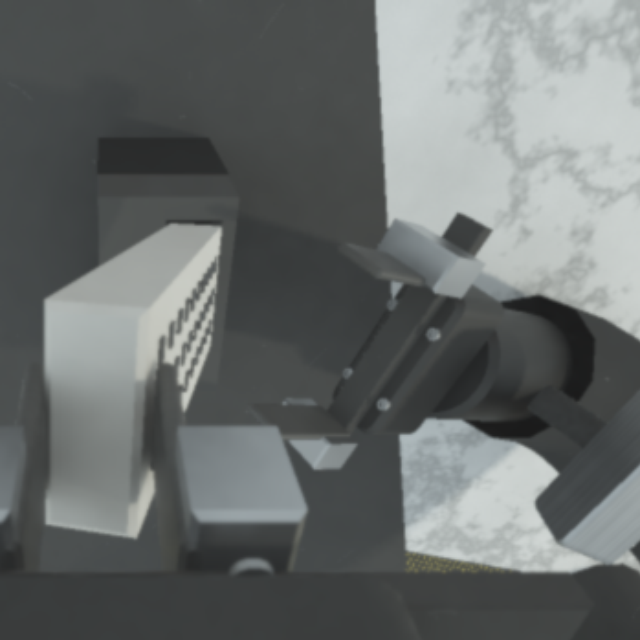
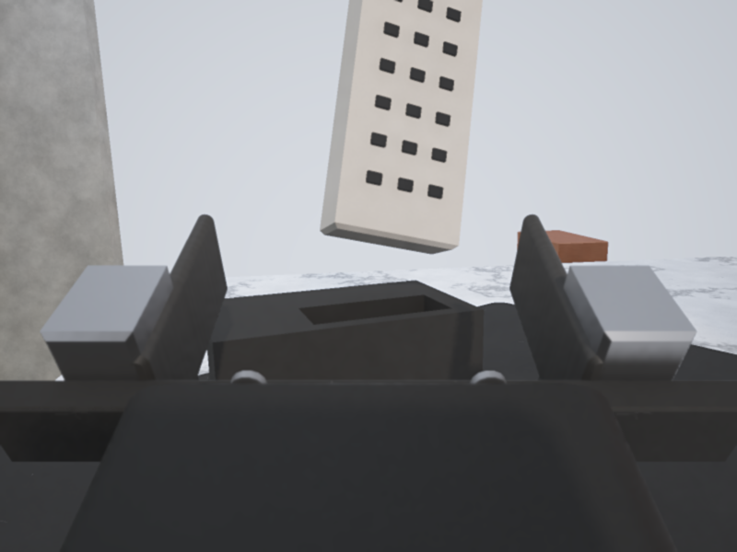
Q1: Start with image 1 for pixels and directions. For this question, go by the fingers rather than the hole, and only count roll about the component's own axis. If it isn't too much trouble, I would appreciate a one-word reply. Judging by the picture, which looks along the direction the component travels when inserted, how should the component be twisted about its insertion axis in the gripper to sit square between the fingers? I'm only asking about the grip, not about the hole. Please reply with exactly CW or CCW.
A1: CCW
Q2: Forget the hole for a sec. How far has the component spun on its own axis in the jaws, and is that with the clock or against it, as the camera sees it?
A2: 2 degrees with the clock
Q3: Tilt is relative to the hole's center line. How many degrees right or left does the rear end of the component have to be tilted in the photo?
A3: 9° right.
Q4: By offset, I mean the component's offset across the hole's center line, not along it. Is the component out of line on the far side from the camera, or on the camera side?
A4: On the camera side, 6.3 mm.
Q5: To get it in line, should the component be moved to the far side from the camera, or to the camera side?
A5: To the far side from the camera, 6.3 mm.
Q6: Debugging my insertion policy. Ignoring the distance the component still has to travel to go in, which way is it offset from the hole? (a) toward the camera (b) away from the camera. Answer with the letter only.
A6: a
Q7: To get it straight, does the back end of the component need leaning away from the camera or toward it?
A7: Away from the camera
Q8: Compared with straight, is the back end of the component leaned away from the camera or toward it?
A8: Toward the camera
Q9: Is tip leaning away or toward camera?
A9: away
